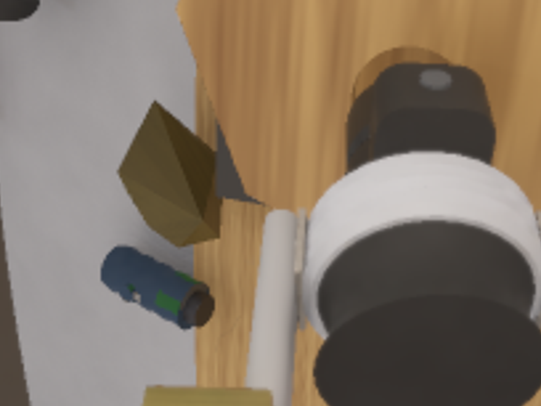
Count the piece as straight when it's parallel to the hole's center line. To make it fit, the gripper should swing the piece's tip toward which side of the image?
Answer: Right
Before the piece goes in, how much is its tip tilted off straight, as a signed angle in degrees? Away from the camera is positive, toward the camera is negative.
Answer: -9.2°
